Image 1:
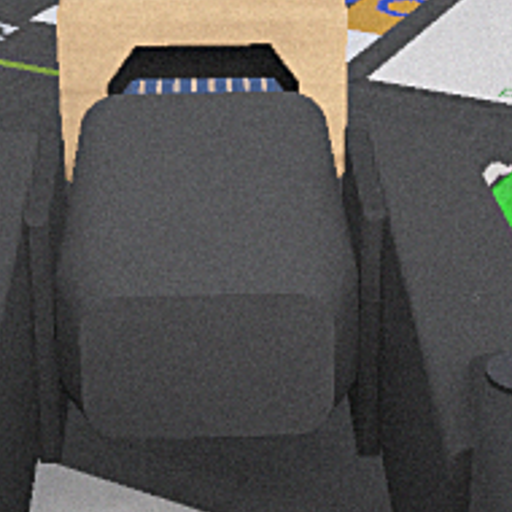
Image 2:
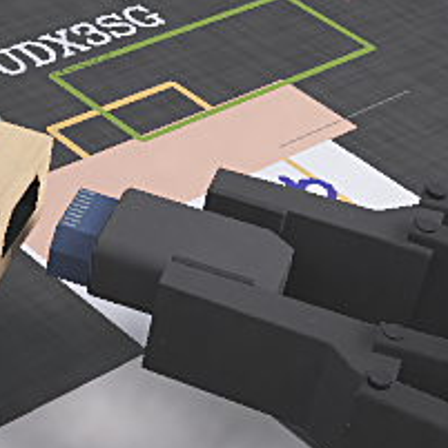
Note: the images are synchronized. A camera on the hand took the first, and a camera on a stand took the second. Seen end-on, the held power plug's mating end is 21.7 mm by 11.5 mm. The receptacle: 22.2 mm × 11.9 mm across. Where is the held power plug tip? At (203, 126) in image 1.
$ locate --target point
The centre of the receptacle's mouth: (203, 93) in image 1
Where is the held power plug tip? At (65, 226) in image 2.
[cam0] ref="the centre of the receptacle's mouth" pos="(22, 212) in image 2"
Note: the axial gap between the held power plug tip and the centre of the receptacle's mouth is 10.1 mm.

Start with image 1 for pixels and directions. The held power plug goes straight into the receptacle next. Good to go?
Yes. It's lined up and straight, so guide it straight in.
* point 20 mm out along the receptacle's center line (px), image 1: (204, 165)
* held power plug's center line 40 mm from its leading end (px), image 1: (206, 312)
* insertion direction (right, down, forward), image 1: [-0.01, -0.35, 0.94]
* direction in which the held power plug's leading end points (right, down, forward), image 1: [-0.01, -0.35, 0.93]
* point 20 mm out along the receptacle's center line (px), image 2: (107, 240)
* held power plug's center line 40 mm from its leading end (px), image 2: (240, 281)
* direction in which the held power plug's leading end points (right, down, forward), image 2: [-0.94, -0.30, 0.18]
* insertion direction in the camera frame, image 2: [-0.94, -0.30, 0.19]
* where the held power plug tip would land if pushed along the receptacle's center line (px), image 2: (22, 212)
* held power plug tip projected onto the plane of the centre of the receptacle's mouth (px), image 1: (203, 92)
